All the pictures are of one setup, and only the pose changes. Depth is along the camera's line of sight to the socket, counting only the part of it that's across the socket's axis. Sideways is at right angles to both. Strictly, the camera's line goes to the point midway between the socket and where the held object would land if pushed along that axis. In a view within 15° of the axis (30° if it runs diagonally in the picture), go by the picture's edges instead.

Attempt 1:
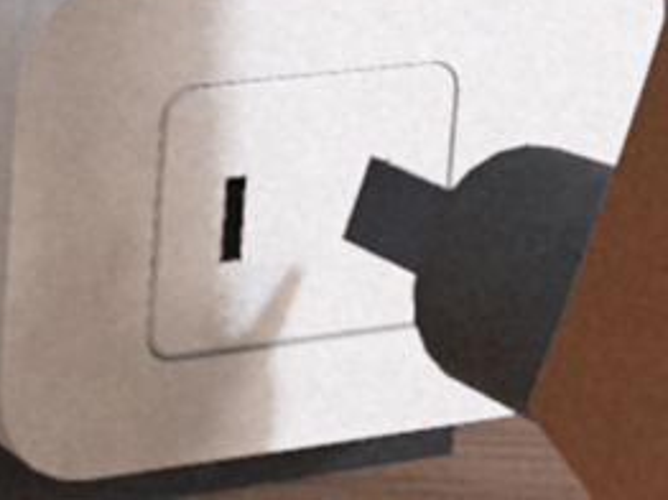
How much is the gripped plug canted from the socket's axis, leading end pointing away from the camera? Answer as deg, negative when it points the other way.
+2
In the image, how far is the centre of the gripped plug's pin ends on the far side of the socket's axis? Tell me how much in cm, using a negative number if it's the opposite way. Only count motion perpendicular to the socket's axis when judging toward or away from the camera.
-0.28
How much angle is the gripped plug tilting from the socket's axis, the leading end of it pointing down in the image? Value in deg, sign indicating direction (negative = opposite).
+1
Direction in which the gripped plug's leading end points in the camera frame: [-0.43, -0.19, 0.88]

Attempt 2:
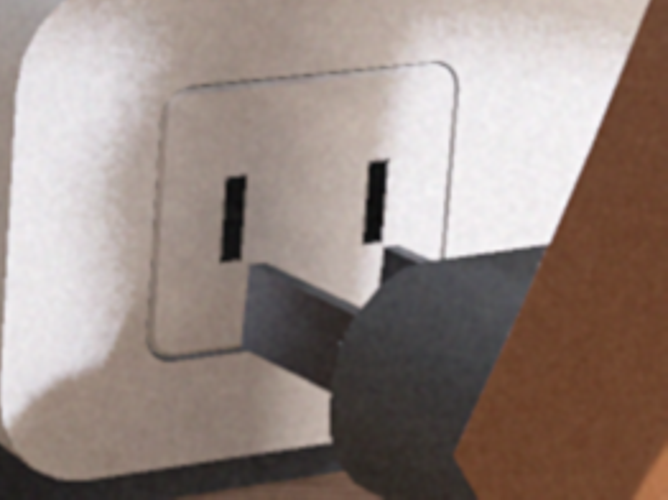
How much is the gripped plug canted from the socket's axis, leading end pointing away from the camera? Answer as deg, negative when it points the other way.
-6
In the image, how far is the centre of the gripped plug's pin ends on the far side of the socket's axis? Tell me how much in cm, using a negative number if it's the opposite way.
-0.18
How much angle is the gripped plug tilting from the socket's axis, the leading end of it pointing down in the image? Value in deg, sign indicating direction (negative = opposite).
+3
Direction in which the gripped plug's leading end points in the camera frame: [-0.54, -0.22, 0.81]

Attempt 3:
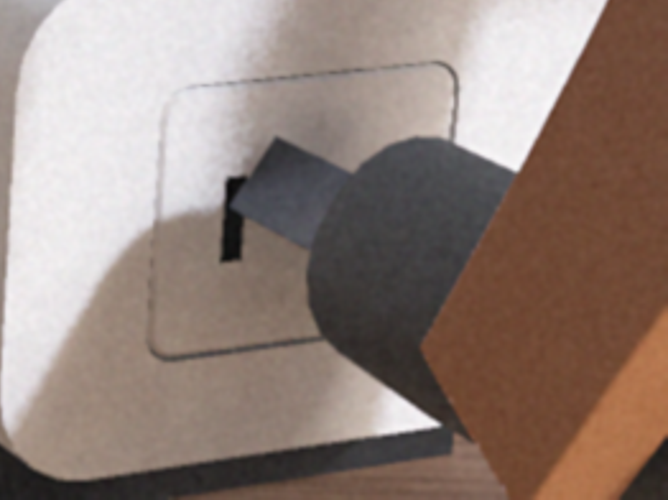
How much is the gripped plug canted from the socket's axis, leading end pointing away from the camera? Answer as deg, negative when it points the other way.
-2
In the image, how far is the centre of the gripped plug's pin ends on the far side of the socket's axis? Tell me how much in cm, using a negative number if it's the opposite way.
+0.01
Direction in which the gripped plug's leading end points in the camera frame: [-0.48, -0.22, 0.85]

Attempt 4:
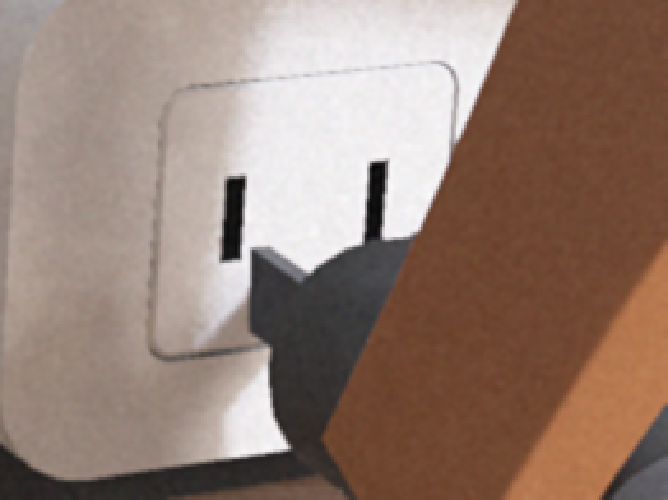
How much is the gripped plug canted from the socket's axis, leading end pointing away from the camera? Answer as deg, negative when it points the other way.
+8
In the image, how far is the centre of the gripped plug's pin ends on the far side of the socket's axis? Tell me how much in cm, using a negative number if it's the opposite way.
-0.31
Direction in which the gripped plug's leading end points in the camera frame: [-0.31, -0.20, 0.93]

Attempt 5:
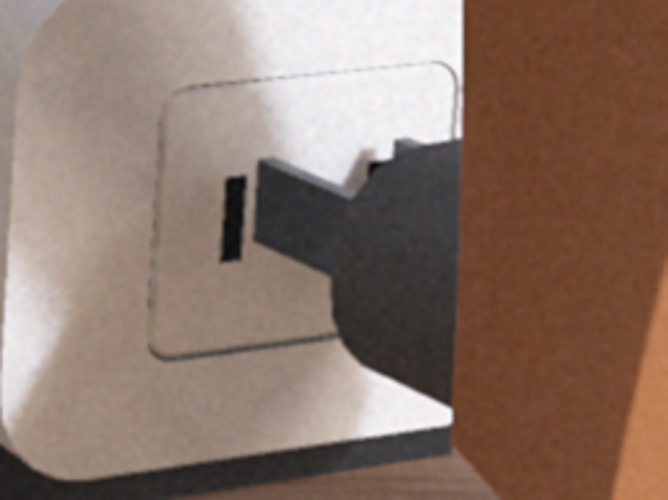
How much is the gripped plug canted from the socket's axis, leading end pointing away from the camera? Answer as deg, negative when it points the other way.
-4
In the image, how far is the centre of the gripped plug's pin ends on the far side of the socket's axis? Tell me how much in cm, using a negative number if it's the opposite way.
-0.13
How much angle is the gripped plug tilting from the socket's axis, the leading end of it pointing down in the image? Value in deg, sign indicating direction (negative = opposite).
+3
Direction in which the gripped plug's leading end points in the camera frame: [-0.51, -0.20, 0.84]

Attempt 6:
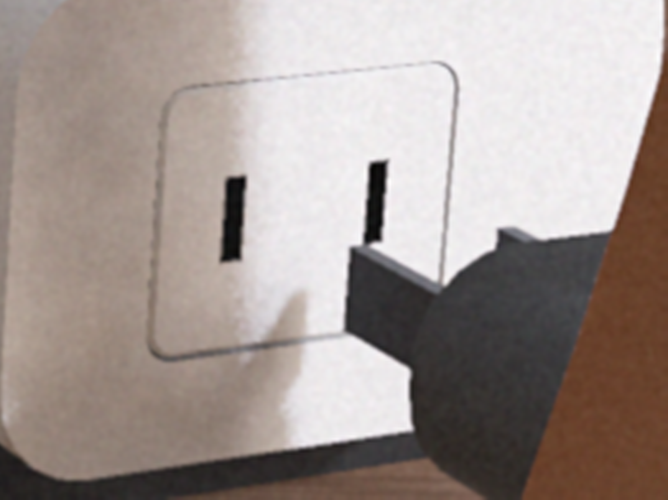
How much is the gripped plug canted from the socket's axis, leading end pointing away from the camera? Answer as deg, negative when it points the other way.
0
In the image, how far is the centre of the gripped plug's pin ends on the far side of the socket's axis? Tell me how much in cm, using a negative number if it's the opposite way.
0.00
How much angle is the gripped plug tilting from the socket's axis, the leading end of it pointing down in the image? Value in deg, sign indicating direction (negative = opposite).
0
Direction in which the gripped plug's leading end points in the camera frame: [-0.44, -0.22, 0.87]

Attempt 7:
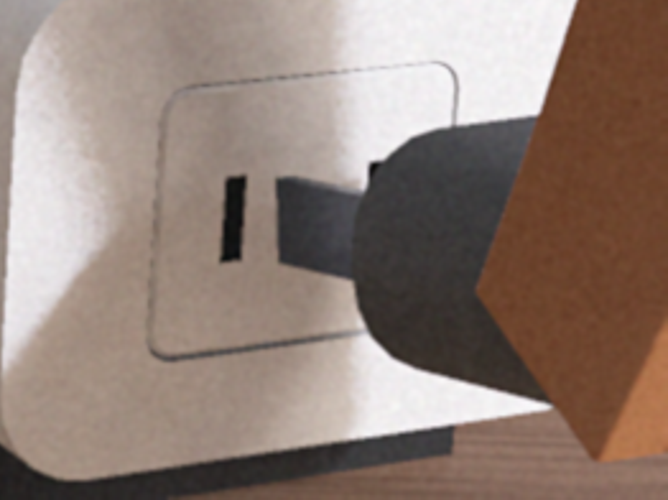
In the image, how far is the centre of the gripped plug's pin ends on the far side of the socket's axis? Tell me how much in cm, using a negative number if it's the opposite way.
-0.10
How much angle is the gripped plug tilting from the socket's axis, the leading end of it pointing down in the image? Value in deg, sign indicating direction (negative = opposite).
+10
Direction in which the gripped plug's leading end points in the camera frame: [-0.50, -0.05, 0.86]

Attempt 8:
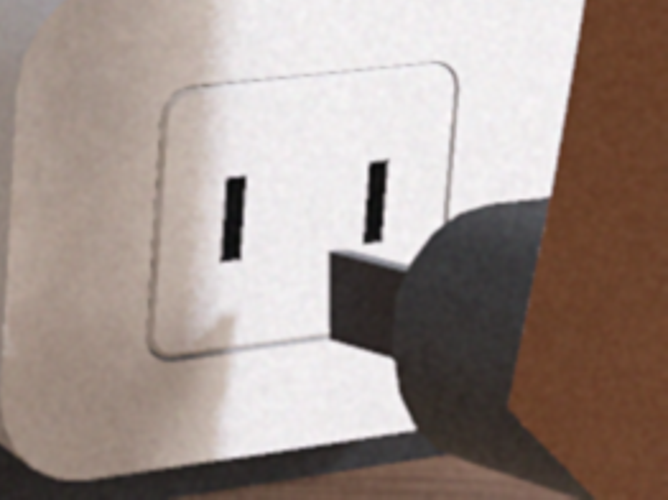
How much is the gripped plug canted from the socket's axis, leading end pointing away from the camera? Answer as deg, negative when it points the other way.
+5
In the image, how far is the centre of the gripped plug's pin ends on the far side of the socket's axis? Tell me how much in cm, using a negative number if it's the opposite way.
-0.46
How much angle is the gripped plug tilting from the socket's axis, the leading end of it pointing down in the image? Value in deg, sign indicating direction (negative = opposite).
+8
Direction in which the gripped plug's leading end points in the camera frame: [-0.44, -0.06, 0.90]
